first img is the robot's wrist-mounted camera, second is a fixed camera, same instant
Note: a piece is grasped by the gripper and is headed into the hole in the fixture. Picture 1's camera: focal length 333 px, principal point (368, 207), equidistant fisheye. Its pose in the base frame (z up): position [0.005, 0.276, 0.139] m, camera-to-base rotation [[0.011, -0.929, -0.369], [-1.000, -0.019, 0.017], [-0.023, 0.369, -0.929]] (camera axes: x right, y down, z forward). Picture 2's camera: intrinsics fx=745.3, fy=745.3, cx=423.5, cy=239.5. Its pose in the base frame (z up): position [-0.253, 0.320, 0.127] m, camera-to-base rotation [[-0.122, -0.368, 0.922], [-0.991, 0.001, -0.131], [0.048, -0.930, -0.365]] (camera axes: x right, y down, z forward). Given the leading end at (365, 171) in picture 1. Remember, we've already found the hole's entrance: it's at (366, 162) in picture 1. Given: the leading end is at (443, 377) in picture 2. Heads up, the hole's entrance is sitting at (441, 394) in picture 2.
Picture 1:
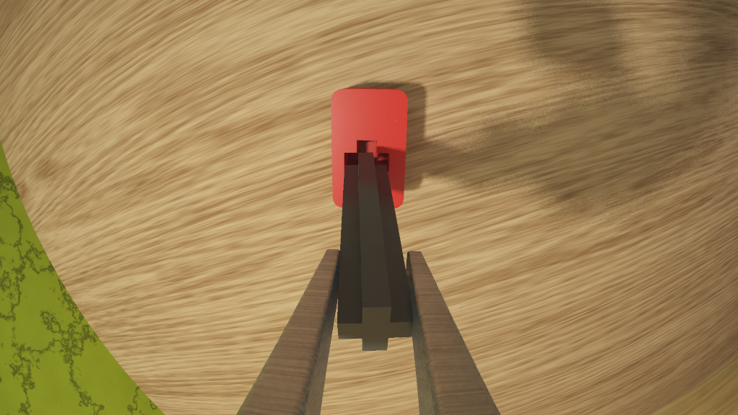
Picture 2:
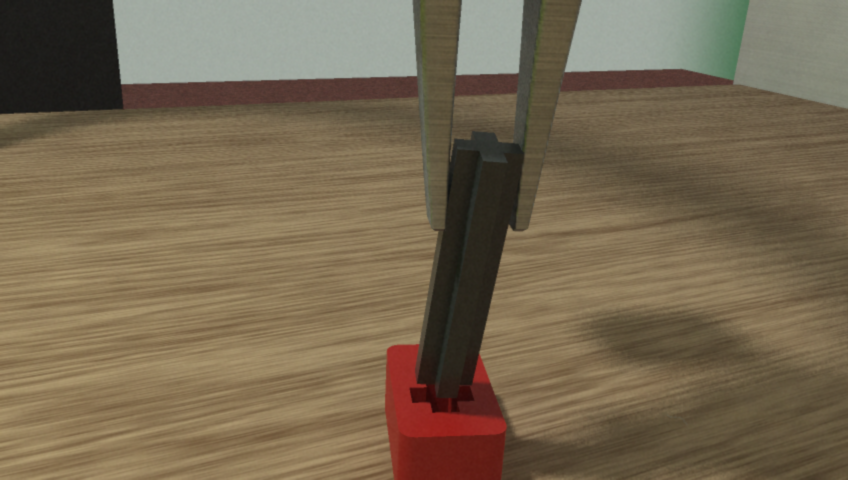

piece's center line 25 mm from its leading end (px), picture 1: (367, 199)
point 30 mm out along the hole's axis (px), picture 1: (364, 180)
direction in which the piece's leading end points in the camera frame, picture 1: [-0.04, -0.55, 0.84]
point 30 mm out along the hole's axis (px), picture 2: (446, 317)
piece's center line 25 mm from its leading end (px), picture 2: (454, 321)
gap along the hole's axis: 8 mm
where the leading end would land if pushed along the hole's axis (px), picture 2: (441, 398)
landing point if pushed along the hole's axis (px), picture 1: (366, 167)

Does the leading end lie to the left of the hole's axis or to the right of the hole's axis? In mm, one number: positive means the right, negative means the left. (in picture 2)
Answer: 0

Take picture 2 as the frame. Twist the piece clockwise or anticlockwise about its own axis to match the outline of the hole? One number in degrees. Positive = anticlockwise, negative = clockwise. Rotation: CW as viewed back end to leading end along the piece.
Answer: 0

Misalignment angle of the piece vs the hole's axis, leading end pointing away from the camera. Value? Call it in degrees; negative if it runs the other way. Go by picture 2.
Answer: 11

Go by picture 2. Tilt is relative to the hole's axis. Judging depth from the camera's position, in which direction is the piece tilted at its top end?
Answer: Toward the camera's position

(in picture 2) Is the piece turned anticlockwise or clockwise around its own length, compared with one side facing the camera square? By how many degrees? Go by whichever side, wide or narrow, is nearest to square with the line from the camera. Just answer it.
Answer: 15° anticlockwise

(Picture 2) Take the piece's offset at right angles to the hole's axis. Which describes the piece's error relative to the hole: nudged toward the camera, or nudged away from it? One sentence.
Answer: It's nudged toward the camera.

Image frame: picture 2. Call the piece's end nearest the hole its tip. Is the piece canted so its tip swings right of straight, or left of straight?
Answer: Left
